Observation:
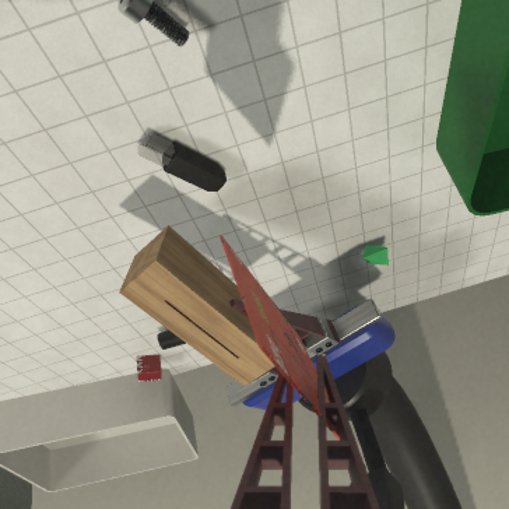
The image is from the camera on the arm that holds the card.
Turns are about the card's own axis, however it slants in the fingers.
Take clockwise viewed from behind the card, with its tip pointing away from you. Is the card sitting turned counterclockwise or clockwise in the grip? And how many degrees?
32 deg counterclockwise

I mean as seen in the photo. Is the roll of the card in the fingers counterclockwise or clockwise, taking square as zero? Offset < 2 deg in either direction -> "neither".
counterclockwise

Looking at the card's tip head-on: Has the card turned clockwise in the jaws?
yes

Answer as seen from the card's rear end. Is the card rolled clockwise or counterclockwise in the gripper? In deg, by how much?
32 deg counterclockwise
